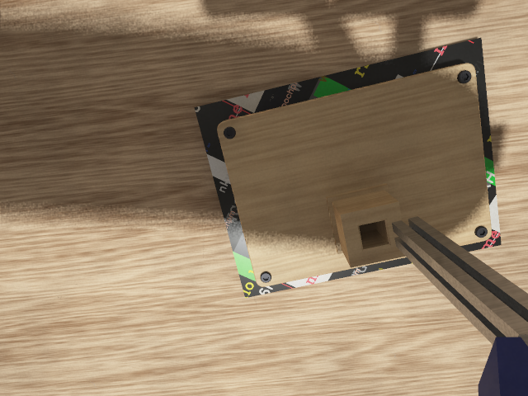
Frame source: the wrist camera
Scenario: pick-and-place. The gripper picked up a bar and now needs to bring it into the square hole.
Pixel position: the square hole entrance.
[374, 235]
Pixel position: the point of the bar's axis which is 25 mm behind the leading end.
[435, 255]
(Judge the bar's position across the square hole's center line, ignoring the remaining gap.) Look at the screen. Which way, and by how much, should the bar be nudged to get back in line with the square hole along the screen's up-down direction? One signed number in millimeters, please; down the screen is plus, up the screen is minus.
+5.7 mm
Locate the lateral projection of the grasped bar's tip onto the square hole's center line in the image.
[382, 245]
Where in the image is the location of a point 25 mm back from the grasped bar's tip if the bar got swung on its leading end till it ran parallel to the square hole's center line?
[433, 256]
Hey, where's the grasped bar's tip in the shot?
[406, 231]
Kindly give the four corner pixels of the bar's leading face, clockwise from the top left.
[391, 222], [417, 216], [421, 240], [396, 246]
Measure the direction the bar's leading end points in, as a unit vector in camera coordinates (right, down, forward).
[-0.01, -0.23, 0.97]
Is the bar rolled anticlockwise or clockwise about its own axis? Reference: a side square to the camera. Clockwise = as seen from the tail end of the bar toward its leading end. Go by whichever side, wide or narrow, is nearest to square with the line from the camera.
clockwise
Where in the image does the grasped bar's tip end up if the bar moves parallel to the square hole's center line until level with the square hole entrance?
[397, 222]
